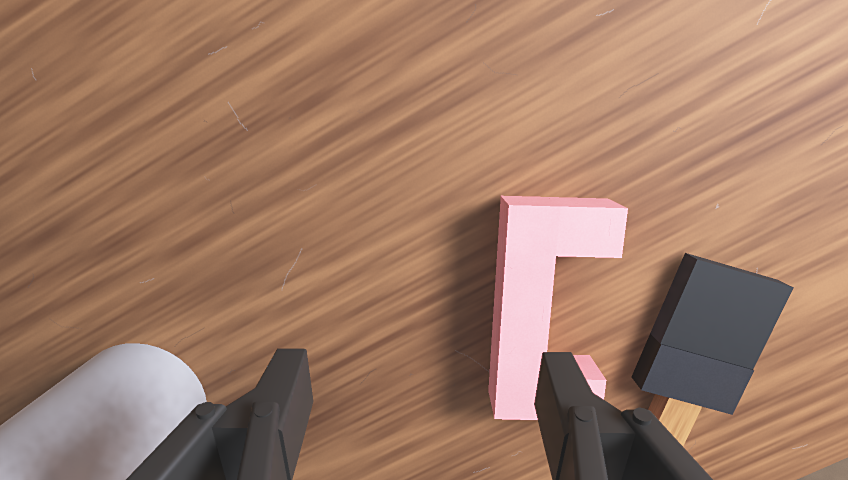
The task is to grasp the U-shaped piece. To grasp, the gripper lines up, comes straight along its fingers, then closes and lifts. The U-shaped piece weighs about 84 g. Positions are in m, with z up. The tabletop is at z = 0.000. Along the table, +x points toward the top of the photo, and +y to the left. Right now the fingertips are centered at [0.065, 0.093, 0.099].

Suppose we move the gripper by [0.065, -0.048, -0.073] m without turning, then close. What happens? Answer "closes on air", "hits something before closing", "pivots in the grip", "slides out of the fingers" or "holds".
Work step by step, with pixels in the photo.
Open fingertips: [452, 151] and [622, 153]
Their height above the table: 0.025 m
Way in: clear.
Between the pads: nothing. They close 0.011 m to the side of it.
Answer: closes on air

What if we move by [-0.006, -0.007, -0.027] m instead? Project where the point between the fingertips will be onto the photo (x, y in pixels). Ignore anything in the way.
[442, 355]

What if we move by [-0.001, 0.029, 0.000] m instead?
[332, 381]
